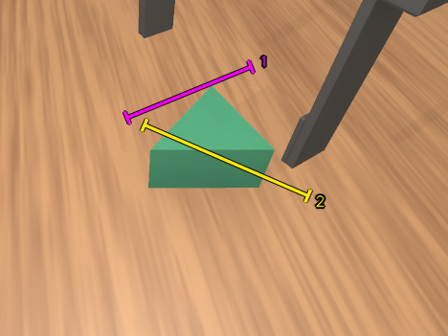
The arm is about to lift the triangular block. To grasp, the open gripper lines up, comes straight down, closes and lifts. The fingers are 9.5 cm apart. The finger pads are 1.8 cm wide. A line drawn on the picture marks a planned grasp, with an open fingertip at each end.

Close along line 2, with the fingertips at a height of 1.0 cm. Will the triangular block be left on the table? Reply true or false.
false
